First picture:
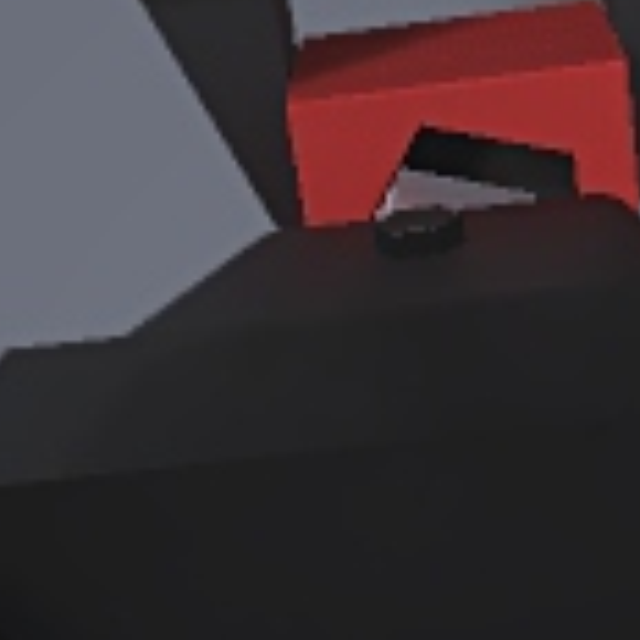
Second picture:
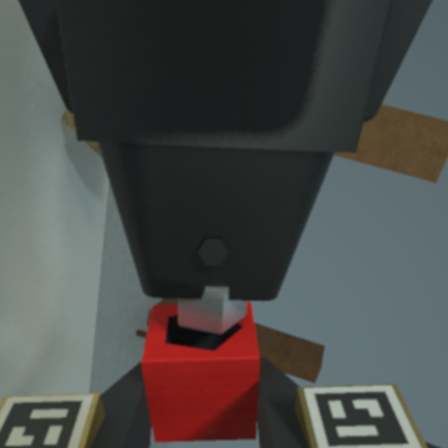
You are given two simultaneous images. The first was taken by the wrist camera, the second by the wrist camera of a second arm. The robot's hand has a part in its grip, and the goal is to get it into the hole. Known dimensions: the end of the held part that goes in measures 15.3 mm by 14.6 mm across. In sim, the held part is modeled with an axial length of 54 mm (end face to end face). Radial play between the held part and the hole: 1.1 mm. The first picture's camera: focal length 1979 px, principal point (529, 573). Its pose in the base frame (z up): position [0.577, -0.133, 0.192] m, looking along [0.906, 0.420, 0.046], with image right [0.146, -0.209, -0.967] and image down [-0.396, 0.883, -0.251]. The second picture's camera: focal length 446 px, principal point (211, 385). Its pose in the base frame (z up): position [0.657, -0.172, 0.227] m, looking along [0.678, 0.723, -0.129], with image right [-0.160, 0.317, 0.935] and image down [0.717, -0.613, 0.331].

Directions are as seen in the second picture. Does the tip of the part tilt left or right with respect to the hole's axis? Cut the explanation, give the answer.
left

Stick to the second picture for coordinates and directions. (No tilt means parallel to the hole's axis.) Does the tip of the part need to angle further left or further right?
Further right

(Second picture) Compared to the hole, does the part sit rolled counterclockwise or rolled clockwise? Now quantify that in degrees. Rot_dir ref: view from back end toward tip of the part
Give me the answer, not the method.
0 deg

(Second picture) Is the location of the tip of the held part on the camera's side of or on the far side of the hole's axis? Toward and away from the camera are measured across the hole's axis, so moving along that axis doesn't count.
far side
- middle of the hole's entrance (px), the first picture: (477, 242)
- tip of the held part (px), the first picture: (453, 266)
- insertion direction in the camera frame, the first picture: [-0.06, -0.44, 0.90]
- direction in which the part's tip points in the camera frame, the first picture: [0.02, -0.46, 0.89]
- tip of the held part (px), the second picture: (209, 316)
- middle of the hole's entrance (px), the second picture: (200, 328)
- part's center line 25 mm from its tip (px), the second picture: (214, 197)
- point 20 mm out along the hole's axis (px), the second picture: (195, 240)
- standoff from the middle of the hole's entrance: 2.6 mm
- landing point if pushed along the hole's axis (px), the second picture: (209, 326)
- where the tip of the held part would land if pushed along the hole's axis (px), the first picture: (452, 255)

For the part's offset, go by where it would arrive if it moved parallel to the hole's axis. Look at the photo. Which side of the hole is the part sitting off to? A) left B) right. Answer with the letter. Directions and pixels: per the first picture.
A

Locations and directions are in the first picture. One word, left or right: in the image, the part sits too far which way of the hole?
left
